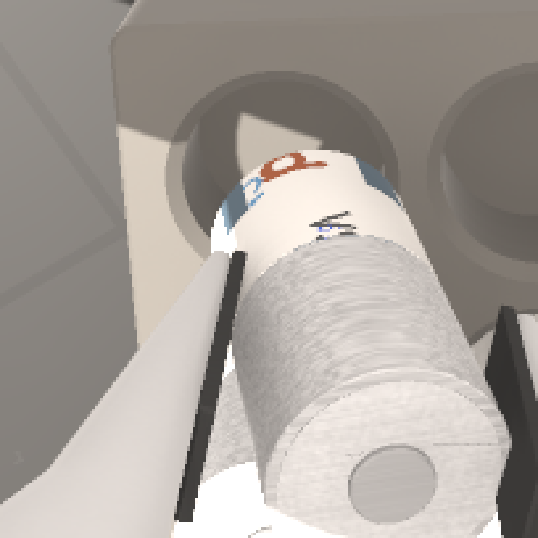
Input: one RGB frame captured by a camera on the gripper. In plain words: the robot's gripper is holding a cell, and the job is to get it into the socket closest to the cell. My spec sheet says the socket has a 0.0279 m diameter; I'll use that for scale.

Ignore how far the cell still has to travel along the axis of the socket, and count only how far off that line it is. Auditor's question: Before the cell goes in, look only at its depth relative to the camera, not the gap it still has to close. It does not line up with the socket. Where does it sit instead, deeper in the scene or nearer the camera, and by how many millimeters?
Deeper in the scene, 3.8 mm

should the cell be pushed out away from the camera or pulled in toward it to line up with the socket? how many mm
pulled in toward the camera, 3.8 mm

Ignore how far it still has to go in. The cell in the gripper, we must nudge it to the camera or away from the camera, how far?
To the camera, 3.8 mm.

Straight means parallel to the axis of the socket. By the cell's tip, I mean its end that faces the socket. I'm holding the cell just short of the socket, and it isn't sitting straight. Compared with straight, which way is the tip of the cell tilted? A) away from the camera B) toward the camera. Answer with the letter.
B

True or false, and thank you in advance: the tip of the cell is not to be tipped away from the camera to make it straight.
False

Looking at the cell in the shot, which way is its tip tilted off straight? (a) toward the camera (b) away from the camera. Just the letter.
a

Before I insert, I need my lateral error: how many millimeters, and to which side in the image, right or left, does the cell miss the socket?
4.9 mm, right

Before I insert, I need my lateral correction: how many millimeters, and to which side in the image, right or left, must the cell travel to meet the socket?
4.9 mm, left

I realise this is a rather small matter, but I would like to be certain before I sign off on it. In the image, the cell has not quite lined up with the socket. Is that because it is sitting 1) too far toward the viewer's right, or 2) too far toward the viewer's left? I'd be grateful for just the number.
1

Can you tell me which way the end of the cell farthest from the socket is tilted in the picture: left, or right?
Right

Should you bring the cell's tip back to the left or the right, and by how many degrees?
The right, 14°
